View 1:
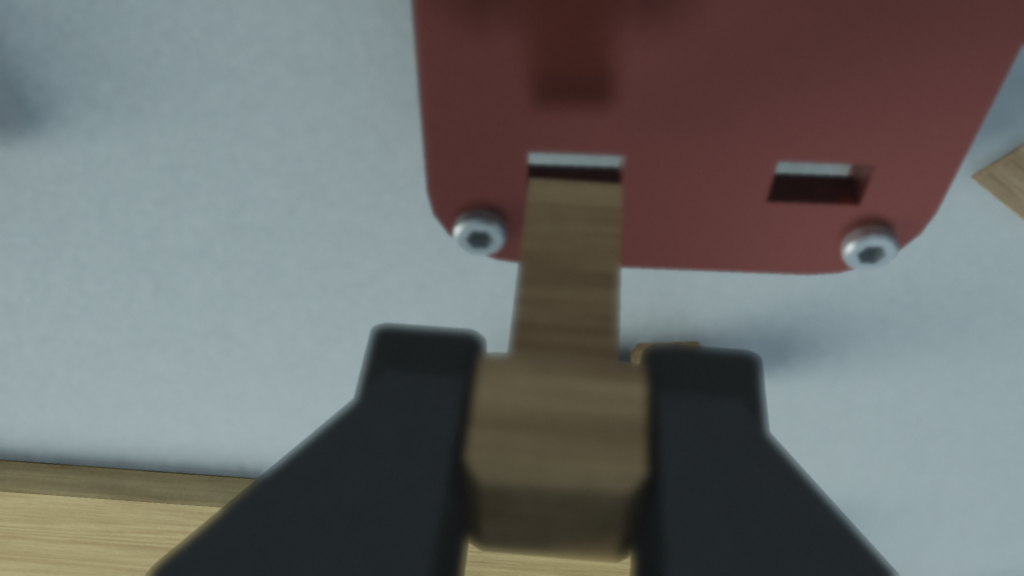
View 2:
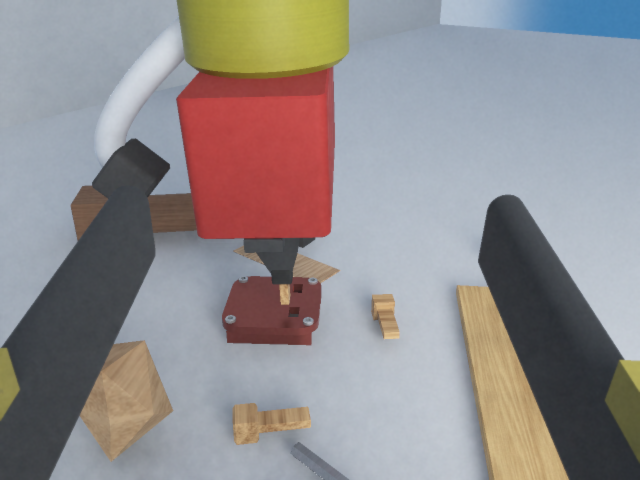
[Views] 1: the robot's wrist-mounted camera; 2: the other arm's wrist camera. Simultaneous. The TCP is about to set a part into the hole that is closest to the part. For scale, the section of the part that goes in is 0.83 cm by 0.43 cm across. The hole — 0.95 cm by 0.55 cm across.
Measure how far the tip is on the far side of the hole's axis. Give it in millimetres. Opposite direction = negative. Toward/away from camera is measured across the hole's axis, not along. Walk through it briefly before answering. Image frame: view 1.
View 1: tip at (574, 197), hole at (574, 175)
View 2: tip at (285, 300), hole at (294, 311)
Let g be the gap along the axis, d the offset away from view 1's camera, and s the offset to the right in view 1
s ≈ 0.0 mm
In view 1 it looks 2.0 mm out along the axis: 0.68 g + 0.73 d = 2.0
In view 2 it looks -4.3 mm across the axis (right is positive): 1.0 d + 0.04 s = -4.3
Solving: g = 7.6 mm, d = -4.3 mm
Answer: -4.3
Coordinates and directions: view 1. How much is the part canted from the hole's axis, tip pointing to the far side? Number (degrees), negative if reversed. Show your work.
Tip at (574, 197)
30 mm back along its center line: (553, 486)
If it were straight, that would be at (575, 495)
The difference has a component of 7.4 px to the near side
At about 6.78 px/mm, that's 7.4 / 6.78 = 1.1 mm
Its rear end leans asin(1.1 / 30) = 2° that way, so its tip points to the far side
Answer: 2
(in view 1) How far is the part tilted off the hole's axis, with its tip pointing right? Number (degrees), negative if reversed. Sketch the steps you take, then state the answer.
Tip at (574, 197)
30 mm back along its center line: (553, 486)
If it were straight, that would be at (575, 495)
The difference has a component of 21.2 px left
At about 14.21 px/mm, that's 21.2 / 14.21 = 1.5 mm
Its rear end leans asin(1.5 / 30) = 3° that way, so its tip points right
Answer: 3
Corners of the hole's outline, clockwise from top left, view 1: (528, 152), (625, 156), (619, 196), (526, 193)
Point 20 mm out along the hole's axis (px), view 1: (575, 334)
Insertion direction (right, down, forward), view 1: [0.04, -0.77, 0.64]
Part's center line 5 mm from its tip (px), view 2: (285, 292)
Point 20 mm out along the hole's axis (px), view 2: (293, 279)
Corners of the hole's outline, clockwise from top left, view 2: (289, 306), (299, 307), (298, 317), (288, 316)
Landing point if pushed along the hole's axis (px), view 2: (286, 312)
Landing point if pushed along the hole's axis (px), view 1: (574, 142)
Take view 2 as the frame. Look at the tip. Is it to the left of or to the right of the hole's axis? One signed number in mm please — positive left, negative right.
4.3
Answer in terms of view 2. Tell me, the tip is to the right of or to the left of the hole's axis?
Left
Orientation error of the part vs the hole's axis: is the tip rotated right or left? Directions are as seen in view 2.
Right
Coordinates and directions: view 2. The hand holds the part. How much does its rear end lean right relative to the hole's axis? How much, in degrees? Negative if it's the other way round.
-2
